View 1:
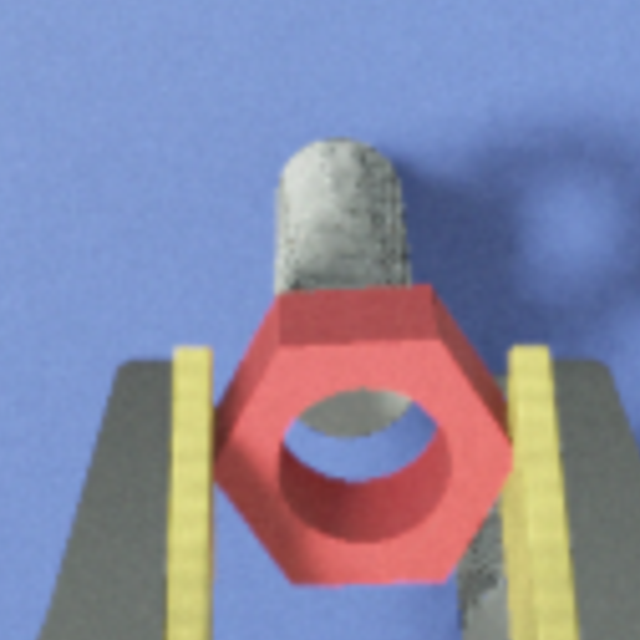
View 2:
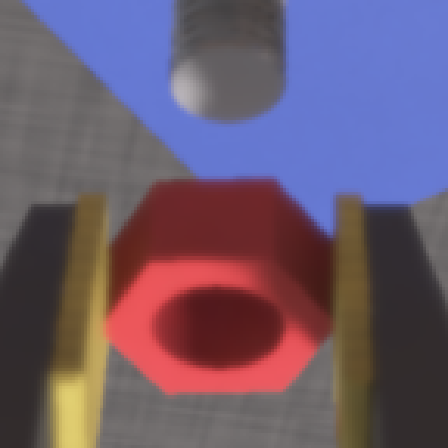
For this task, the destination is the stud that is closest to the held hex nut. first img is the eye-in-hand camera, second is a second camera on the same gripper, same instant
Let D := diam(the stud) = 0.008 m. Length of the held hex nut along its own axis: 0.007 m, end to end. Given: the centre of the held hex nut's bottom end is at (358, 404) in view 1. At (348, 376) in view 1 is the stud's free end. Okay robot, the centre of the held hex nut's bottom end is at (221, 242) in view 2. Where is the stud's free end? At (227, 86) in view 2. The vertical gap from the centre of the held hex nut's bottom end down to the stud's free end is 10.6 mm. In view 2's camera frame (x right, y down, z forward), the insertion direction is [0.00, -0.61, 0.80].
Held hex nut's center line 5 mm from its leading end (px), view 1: (362, 449)
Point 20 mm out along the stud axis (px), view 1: (358, 555)
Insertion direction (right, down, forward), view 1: [0.00, -0.45, 0.89]
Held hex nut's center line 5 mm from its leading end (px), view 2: (219, 305)
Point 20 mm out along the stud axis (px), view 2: (221, 327)
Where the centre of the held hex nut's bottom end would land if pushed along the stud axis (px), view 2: (224, 121)
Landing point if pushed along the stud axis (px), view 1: (353, 319)
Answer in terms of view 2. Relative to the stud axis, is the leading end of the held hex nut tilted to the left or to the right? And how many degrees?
Right, 1 degree
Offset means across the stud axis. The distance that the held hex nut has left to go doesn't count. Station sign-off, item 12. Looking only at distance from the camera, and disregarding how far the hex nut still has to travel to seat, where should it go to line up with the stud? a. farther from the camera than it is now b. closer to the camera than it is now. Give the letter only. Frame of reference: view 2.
b
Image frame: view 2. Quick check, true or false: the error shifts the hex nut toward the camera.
False
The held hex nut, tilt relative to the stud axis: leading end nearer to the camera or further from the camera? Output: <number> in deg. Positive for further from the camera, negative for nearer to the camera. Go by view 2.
0
